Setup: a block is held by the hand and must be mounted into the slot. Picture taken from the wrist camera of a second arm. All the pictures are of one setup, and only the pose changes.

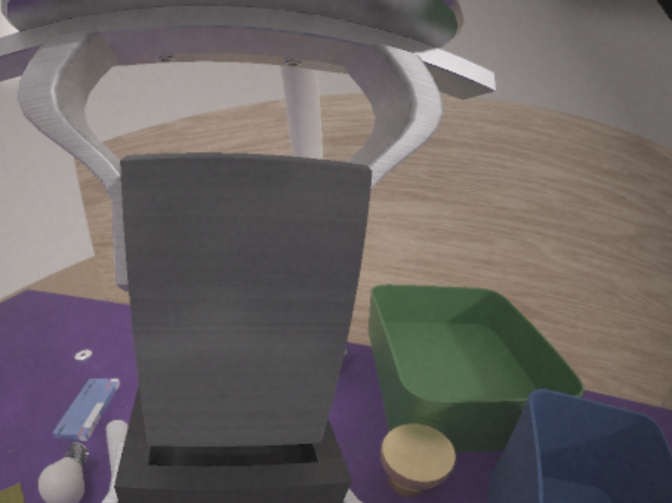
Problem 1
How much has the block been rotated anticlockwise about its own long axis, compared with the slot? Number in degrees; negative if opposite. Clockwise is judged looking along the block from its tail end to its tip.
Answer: 0
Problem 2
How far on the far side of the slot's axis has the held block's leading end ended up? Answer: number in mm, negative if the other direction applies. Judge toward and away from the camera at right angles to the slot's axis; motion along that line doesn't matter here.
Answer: 0.0
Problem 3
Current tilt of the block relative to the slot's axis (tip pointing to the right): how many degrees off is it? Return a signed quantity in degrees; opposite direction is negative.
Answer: 0
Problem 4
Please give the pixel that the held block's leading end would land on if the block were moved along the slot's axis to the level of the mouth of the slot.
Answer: (229, 410)

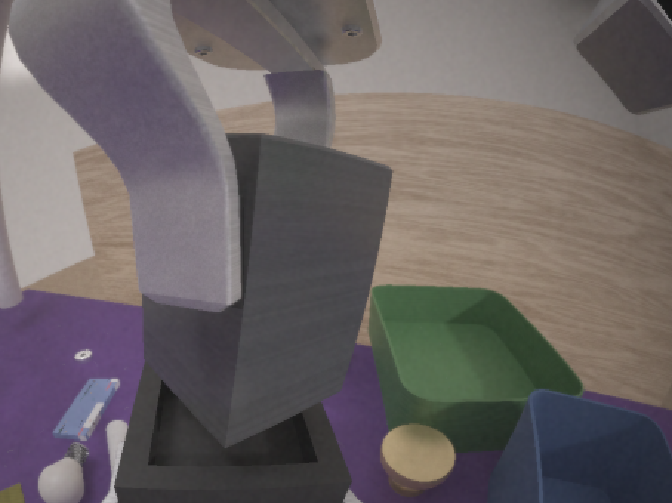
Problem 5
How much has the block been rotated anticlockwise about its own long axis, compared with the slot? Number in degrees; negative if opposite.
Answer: 33
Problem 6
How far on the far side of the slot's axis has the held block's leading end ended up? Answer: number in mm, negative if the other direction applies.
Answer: 4.0
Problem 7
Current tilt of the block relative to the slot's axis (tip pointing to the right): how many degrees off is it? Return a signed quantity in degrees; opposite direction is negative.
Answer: -3
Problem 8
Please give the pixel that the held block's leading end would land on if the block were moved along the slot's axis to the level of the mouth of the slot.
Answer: (239, 401)

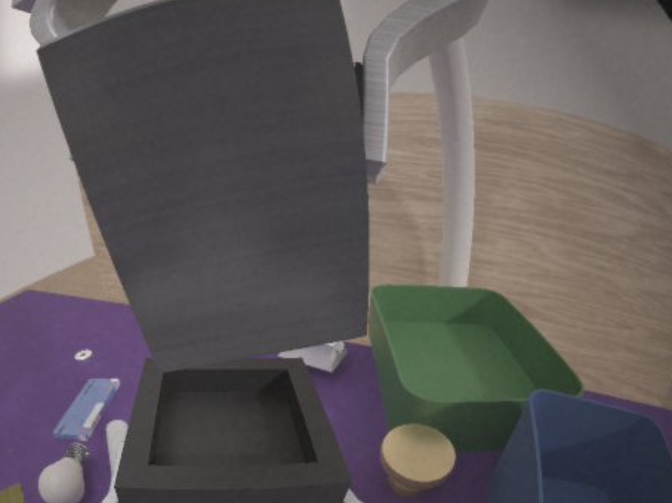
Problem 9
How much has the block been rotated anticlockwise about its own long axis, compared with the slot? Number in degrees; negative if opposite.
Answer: -2
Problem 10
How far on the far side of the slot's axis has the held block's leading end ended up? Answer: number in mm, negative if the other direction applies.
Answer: -0.2
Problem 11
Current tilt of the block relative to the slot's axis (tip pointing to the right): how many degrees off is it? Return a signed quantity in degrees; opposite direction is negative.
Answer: 12
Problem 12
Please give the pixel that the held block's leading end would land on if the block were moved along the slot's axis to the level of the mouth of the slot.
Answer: (244, 411)

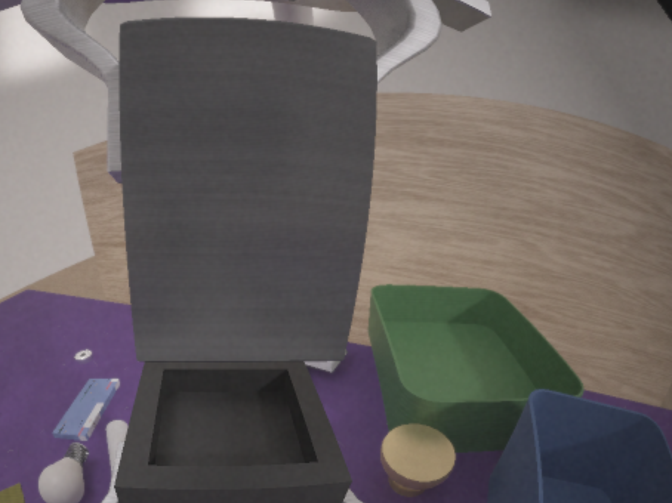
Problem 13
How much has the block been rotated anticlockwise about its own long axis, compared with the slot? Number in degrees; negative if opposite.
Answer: 0
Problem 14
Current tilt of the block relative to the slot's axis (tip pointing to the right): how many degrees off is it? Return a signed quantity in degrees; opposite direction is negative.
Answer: 0
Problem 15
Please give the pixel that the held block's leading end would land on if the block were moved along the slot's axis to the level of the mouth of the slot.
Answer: (230, 410)

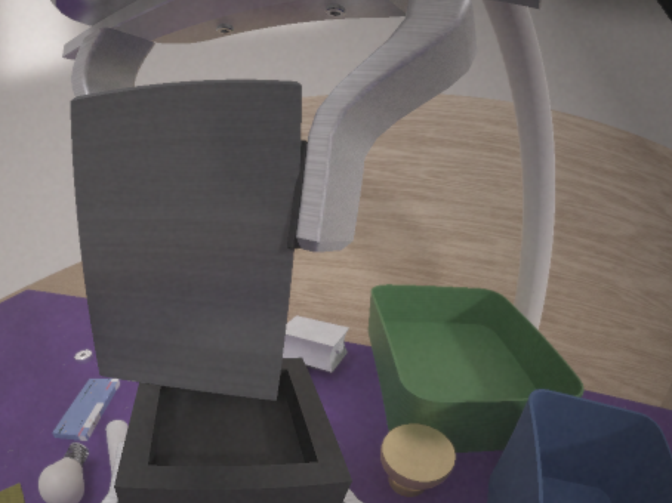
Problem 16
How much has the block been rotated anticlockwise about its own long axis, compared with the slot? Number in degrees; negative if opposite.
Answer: -13
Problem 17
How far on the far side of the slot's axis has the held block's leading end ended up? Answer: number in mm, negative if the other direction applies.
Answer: 4.1
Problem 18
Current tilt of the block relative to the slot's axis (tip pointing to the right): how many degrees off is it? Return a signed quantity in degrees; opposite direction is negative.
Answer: 0
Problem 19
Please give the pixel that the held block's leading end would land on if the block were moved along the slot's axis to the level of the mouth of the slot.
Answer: (203, 400)

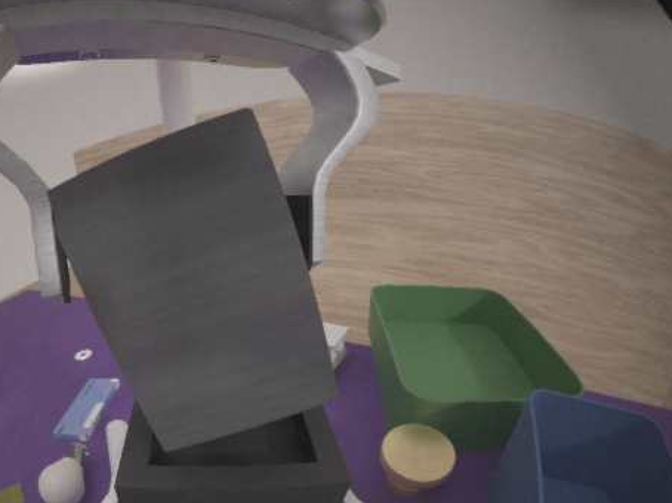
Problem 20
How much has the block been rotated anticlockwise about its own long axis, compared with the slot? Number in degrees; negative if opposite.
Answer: 1
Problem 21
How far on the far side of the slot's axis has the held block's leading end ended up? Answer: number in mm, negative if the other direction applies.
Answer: -0.2
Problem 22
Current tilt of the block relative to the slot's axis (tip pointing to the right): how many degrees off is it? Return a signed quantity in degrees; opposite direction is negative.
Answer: 21
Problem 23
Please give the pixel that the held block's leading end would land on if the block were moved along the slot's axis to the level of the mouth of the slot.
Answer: (241, 411)

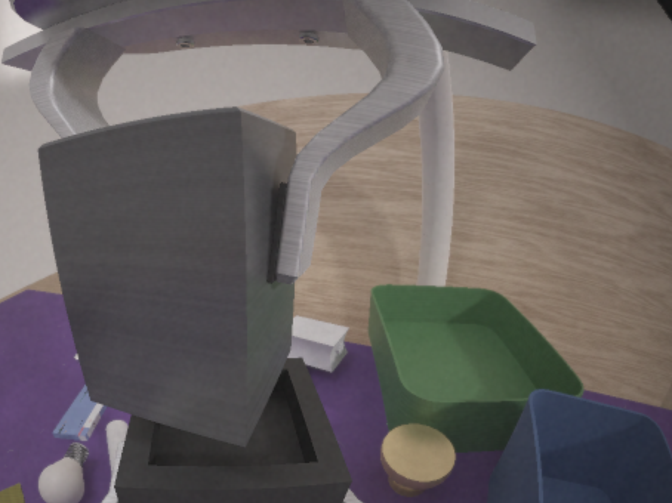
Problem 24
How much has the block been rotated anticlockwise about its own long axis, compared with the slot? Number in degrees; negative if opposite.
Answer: -25
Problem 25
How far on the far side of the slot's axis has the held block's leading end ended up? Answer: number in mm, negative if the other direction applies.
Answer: -0.4
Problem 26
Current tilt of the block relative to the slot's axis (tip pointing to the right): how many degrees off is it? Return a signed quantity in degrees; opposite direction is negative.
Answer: 3
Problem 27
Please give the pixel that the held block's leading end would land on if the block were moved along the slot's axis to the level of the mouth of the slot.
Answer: (198, 410)

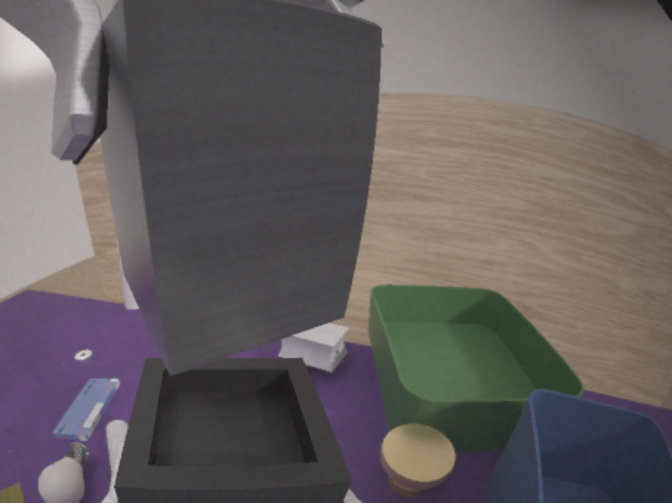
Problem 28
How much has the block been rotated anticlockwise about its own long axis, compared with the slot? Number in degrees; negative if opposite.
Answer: 22
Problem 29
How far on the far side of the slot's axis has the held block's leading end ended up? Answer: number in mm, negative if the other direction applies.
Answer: 2.0
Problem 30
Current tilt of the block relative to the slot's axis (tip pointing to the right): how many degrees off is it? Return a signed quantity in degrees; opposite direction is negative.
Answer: 2
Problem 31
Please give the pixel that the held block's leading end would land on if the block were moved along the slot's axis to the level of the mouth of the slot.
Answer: (220, 405)
